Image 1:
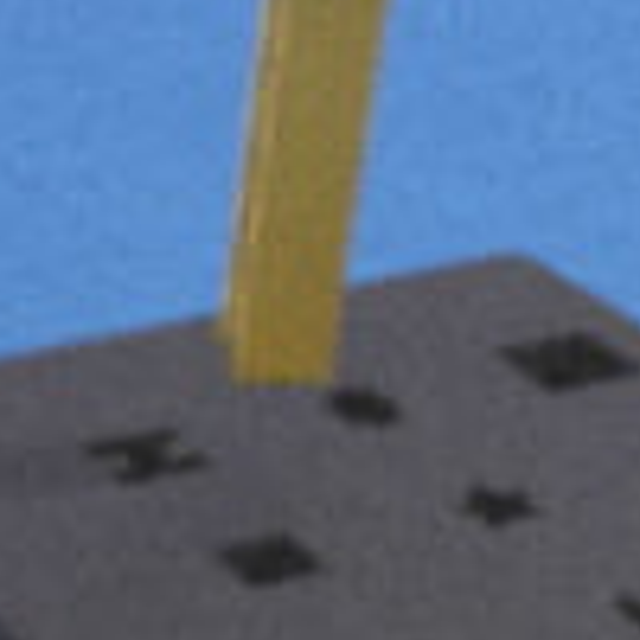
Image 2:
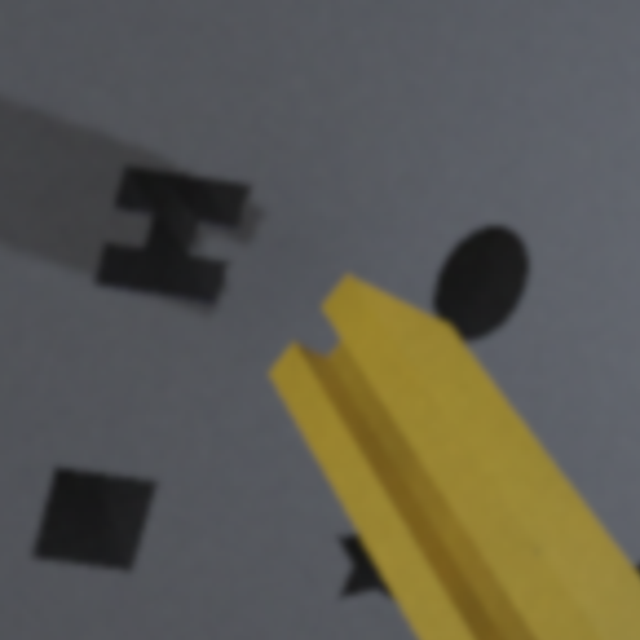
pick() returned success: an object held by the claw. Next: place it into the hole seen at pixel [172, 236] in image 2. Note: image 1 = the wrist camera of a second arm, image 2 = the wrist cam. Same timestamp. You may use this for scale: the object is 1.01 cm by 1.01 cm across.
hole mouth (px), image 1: (146, 455)
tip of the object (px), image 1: (272, 360)
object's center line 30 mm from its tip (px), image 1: (310, 106)
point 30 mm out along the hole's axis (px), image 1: (147, 194)
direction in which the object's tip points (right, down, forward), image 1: [-0.06, 0.85, 0.53]
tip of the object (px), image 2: (356, 346)
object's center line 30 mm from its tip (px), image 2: (523, 599)
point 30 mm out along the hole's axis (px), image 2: (288, 397)
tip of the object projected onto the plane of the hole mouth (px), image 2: (315, 297)
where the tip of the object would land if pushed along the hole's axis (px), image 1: (270, 443)
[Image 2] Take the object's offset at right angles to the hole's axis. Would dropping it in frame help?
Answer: No
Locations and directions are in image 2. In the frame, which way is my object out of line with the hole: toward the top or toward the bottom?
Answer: bottom
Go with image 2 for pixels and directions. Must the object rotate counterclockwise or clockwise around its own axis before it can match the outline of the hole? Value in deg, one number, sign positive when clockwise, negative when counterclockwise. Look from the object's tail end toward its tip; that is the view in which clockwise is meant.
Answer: -18
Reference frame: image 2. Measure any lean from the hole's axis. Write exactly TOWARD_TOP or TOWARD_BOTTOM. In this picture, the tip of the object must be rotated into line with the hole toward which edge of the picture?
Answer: TOWARD_BOTTOM
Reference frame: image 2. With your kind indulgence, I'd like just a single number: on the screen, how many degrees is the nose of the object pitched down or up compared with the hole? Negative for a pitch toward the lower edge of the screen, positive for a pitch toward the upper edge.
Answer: +8°
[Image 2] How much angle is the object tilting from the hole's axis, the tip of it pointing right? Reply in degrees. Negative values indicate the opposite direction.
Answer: -1
